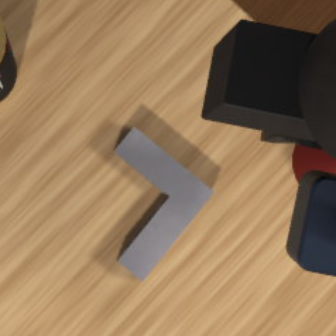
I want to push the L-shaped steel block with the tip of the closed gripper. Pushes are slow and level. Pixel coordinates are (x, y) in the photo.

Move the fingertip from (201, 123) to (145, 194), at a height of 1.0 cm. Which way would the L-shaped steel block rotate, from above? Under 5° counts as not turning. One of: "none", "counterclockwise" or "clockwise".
counterclockwise
